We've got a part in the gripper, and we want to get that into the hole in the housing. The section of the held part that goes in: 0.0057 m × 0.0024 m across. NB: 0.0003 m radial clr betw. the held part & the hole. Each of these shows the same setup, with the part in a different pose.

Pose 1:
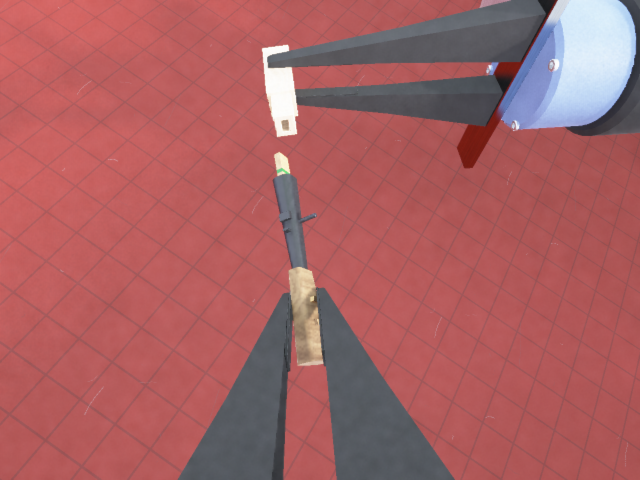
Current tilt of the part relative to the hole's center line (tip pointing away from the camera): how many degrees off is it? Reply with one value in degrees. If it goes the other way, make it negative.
-6
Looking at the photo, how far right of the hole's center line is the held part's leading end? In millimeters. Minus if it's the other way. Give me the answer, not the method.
-3
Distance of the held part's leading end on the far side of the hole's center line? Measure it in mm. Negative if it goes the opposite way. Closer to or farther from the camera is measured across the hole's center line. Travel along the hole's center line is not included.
1
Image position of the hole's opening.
[285, 126]
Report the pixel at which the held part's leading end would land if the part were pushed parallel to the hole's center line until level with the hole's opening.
[277, 127]

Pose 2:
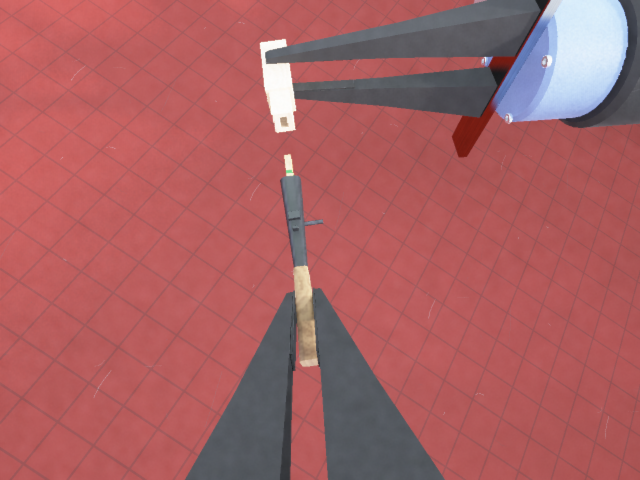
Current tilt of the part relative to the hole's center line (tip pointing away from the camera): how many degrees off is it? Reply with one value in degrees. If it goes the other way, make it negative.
0
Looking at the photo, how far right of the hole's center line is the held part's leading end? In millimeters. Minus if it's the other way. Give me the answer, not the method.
0
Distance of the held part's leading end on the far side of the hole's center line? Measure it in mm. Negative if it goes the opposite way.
0
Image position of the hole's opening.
[283, 122]
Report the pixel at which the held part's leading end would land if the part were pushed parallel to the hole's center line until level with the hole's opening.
[283, 122]

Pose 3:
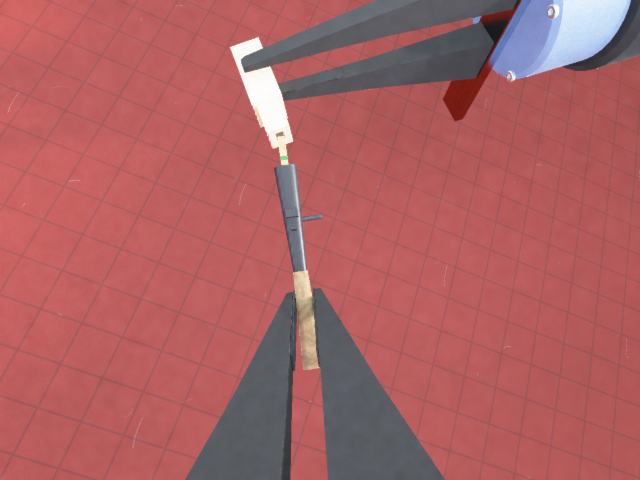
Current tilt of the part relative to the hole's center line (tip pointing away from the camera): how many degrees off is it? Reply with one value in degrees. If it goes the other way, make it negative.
-10
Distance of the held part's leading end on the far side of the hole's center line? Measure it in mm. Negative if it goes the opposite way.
-4
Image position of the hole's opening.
[280, 137]
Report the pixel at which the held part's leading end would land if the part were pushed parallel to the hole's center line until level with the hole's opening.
[278, 131]

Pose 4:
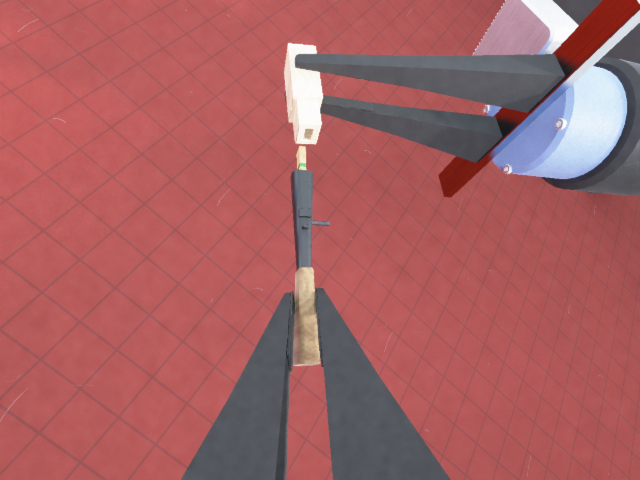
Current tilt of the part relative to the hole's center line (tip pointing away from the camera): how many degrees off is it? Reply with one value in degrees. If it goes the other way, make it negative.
-6
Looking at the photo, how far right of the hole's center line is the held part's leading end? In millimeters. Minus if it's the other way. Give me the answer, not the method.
-3
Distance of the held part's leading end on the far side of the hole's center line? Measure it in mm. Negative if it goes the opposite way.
4
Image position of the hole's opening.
[308, 134]
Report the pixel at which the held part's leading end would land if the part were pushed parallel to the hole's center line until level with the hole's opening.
[300, 142]

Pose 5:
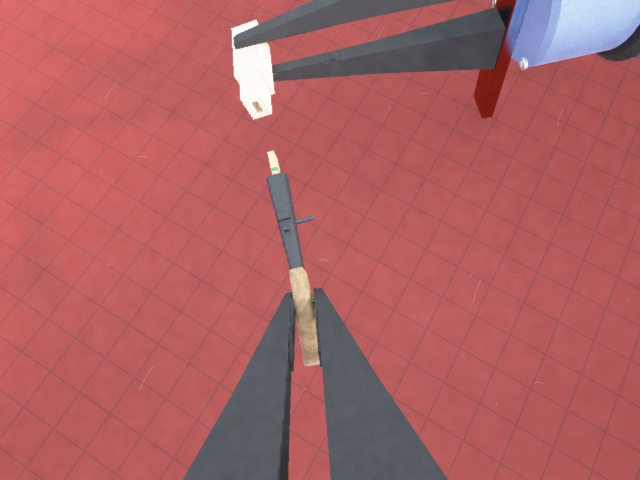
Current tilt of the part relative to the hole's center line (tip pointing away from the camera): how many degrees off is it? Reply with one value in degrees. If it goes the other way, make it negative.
-4
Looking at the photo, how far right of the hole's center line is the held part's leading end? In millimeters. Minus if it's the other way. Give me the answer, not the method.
4
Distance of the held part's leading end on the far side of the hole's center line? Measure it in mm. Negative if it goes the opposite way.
4
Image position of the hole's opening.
[256, 107]
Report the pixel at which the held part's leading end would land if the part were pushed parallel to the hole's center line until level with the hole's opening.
[268, 113]

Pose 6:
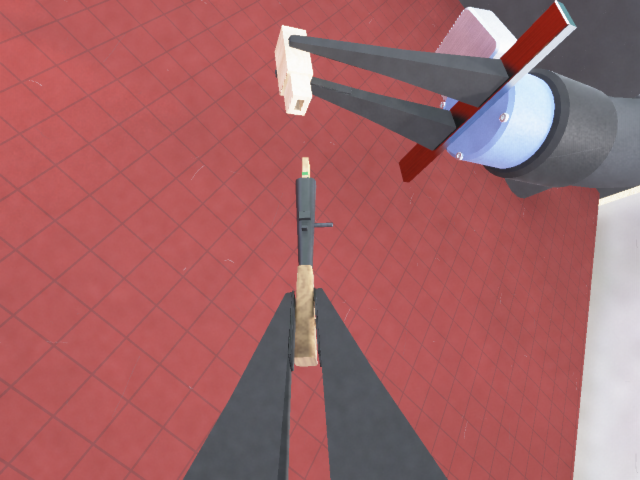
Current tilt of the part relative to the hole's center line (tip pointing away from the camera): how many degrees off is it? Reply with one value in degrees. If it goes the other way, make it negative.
3
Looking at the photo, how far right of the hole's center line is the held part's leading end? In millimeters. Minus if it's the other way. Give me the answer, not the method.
0
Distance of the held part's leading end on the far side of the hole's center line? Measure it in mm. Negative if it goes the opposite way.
1
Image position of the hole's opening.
[298, 105]
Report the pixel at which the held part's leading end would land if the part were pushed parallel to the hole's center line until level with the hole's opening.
[298, 107]

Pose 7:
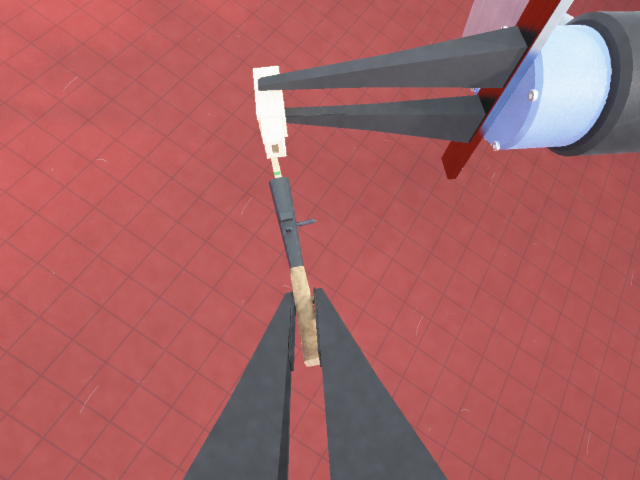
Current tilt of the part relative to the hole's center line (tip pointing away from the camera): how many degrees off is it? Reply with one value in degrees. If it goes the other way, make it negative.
0
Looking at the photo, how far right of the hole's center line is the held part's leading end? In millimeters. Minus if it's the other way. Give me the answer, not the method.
-1
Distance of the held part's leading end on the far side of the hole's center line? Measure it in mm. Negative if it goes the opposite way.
-6
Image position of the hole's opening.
[275, 149]
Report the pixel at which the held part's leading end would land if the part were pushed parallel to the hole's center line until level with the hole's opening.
[272, 140]

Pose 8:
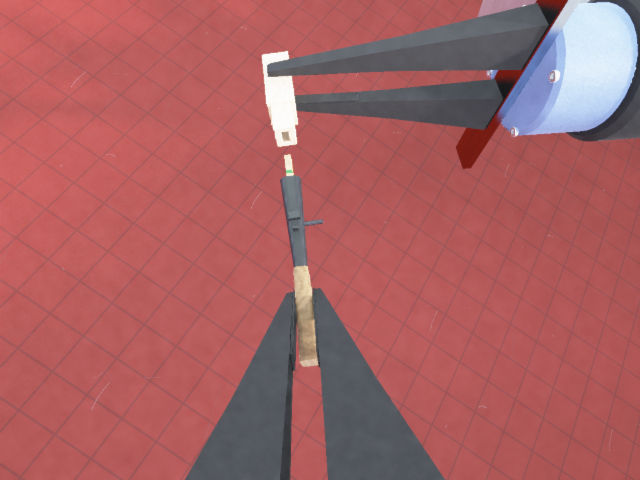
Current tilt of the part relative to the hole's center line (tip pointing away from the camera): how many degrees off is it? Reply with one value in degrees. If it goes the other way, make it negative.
0
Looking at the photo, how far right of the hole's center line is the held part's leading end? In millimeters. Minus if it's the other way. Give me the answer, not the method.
0
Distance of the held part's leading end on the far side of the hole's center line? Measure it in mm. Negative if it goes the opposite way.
0
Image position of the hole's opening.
[285, 137]
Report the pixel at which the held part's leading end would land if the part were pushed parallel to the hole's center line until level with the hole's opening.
[285, 137]
